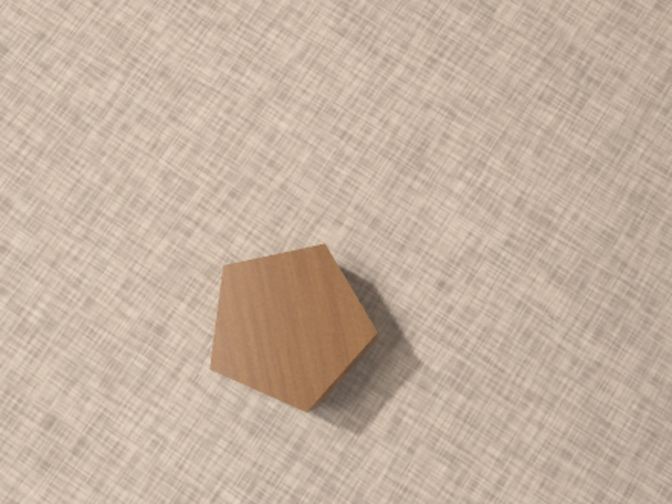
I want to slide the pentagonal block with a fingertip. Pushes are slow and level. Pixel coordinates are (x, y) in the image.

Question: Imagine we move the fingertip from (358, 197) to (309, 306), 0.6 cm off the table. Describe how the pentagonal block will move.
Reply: It slides along with almost no turn.

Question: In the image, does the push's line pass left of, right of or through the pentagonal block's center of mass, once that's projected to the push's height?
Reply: Through it

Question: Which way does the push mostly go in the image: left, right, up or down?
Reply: down
